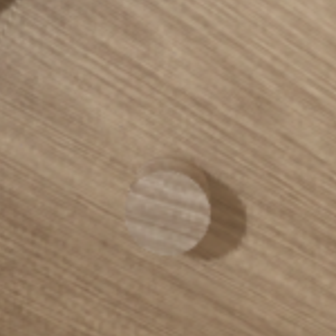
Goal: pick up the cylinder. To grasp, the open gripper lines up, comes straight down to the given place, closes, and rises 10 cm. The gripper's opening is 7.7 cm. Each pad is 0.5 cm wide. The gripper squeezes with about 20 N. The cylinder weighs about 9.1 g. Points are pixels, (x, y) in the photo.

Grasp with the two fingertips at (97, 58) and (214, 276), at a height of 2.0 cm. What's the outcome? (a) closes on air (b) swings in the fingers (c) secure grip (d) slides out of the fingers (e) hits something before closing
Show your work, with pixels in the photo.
Way in: clear.
The fingers overlap it by 0.5 cm from their tips.
Width at the pads: 2.6 cm
Once gripped, the pads press on it about 10° from head-on.
Weight: about 9.1 g
Center of mass: (168, 203), 0.3 cm horizontally from the middle of where it's gripped
The pads can hold that.
Answer: c
